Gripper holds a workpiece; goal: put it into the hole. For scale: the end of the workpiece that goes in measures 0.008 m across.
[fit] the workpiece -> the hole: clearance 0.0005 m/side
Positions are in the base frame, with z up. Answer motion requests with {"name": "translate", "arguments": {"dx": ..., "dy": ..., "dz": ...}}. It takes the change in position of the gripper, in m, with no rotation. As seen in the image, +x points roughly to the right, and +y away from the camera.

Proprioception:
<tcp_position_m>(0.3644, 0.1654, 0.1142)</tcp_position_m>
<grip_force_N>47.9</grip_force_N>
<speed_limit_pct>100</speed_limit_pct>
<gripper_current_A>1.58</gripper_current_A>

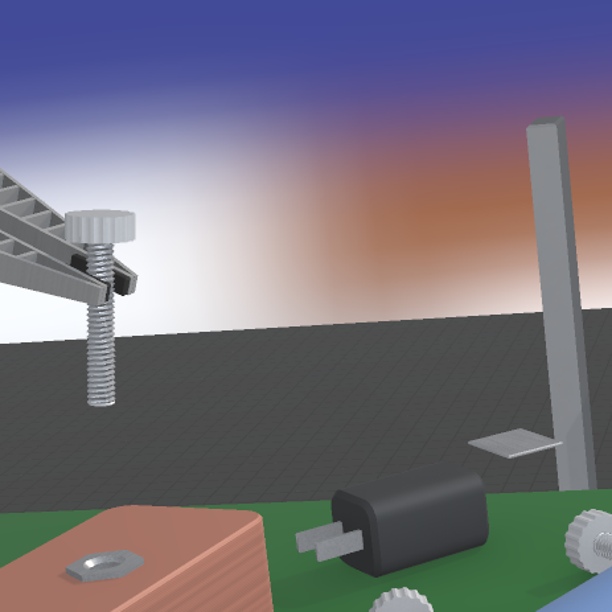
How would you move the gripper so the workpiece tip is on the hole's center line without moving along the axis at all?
{"name": "translate", "arguments": {"dx": -0.0043, "dy": -0.0057, "dz": 0.0000}}

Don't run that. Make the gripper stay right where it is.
{"name": "translate", "arguments": {"dx": 0.0000, "dy": 0.0000, "dz": 0.0000}}

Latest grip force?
47.9 N
